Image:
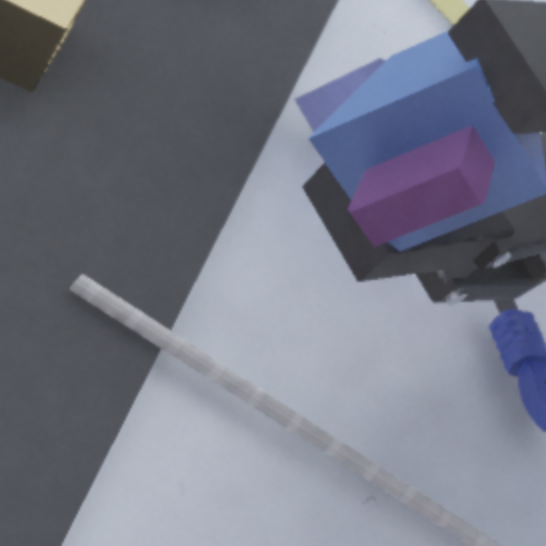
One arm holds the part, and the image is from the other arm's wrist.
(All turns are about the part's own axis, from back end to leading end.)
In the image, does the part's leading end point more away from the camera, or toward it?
Toward

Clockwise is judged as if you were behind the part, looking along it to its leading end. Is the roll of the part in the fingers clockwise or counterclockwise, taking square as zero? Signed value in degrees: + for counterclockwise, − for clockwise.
22

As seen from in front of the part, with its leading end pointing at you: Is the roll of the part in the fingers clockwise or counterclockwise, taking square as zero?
Clockwise

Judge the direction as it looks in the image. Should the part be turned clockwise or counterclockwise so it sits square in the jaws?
Counterclockwise

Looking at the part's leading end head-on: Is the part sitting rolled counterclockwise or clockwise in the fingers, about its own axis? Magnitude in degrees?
Clockwise, 22 deg
